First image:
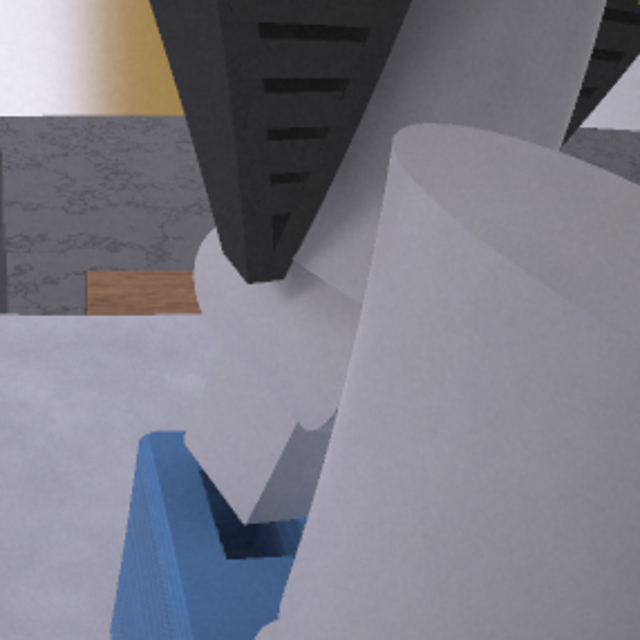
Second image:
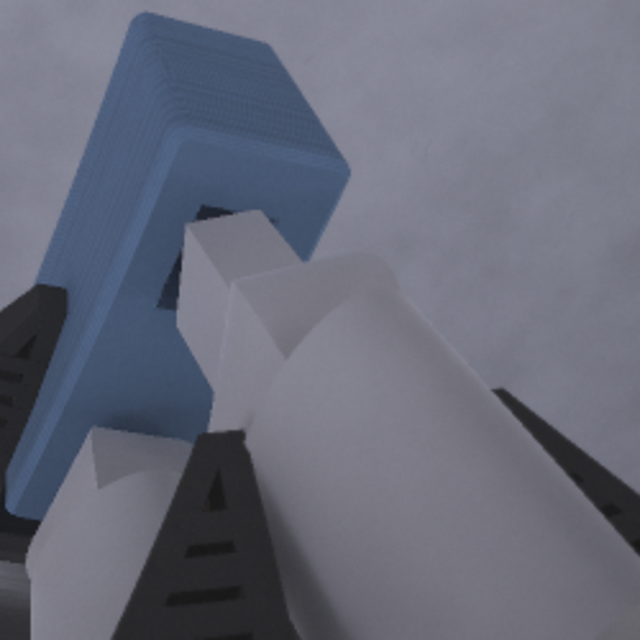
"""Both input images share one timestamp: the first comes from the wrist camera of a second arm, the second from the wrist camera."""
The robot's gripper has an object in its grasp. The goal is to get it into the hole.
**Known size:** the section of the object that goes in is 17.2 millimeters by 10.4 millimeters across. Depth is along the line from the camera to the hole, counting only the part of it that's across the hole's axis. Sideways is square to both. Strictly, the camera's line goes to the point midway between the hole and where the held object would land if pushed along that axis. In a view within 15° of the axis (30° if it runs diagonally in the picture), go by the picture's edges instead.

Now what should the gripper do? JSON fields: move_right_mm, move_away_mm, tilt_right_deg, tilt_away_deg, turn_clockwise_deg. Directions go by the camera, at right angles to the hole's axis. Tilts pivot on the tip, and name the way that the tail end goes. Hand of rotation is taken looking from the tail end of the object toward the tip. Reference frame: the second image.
{"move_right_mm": 0.0, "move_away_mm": 2.6, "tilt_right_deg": -11, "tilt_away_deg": -7, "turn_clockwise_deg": 17}
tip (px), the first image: (242, 480)
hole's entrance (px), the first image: (252, 508)
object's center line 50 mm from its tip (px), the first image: (394, 112)
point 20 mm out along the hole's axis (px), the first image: (282, 380)
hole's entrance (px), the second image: (215, 266)
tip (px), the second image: (215, 266)
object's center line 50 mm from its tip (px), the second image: (407, 550)
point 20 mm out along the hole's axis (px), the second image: (244, 360)
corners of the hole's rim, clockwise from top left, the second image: (202, 206), (276, 221), (226, 321), (155, 308)
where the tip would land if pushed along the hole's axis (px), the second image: (211, 252)
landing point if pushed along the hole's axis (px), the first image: (238, 499)
